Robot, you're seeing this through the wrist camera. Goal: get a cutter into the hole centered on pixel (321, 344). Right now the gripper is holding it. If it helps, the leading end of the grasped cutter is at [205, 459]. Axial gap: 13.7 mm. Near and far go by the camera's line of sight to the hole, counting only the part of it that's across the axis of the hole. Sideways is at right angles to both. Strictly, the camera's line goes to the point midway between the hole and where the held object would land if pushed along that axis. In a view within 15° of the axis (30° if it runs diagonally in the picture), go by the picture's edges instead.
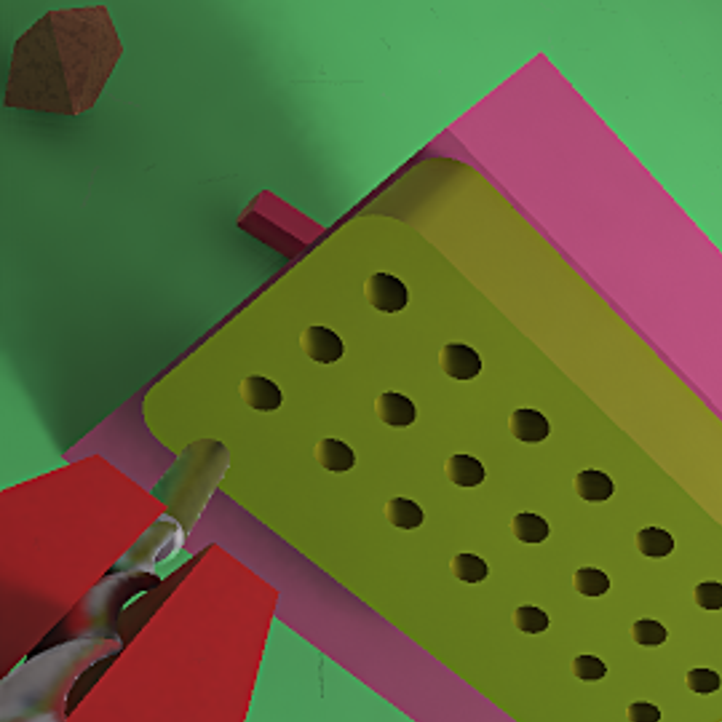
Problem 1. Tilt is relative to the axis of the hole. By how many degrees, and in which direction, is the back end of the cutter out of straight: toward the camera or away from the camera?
34°, toward the camera

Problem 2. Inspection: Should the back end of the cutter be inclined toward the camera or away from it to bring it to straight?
The back end should be inclined 34° away from the camera.

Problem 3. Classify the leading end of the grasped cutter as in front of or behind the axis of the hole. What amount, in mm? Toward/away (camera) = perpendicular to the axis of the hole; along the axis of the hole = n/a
9.1 mm behind

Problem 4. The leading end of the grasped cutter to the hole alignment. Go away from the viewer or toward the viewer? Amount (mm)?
9.1 mm toward

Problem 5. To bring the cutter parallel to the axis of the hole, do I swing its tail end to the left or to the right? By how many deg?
3° left

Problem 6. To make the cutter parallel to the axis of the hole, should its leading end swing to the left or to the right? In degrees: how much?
3° right
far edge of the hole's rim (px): [309, 357]
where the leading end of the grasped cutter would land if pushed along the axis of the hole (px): [276, 387]
